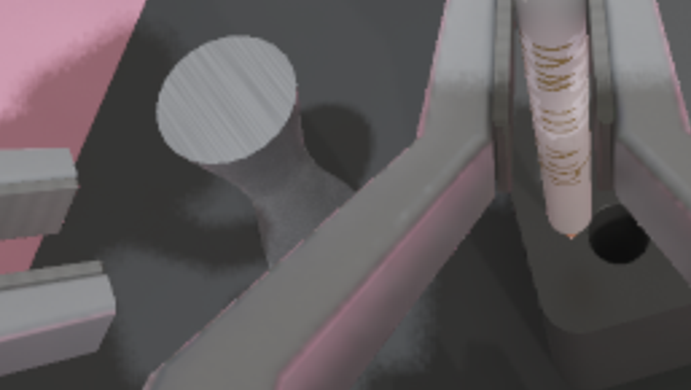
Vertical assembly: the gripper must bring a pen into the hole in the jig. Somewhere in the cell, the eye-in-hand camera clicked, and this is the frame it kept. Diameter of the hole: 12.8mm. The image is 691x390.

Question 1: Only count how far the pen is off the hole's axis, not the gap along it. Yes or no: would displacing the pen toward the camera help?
No
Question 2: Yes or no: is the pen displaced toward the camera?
Yes
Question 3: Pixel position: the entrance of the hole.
(618, 233)
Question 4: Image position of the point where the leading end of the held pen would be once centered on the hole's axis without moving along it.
(618, 222)
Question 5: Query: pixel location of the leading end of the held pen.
(571, 237)
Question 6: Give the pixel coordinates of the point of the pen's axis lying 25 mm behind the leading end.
(568, 203)
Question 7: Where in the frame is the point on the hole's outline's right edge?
(649, 231)
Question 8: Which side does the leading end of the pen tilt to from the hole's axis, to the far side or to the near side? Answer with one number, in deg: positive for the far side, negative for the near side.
+5.8
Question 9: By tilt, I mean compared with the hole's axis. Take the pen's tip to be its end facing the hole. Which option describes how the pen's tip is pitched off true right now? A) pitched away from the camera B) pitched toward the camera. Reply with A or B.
A
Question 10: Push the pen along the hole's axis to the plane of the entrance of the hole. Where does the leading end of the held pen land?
(573, 247)
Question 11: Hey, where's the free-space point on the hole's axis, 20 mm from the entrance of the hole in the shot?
(617, 197)
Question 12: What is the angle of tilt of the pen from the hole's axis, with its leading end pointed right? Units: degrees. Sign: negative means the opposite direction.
-1.0
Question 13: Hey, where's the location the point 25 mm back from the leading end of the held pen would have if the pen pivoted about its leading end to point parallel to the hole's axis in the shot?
(565, 190)
